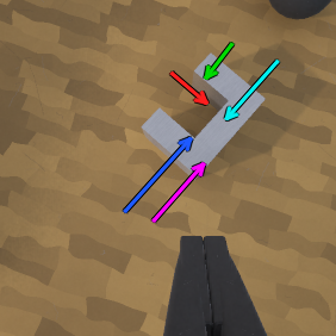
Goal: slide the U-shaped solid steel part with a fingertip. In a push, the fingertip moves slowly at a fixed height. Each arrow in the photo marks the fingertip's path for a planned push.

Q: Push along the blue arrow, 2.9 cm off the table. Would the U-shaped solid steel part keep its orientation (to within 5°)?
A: Yes
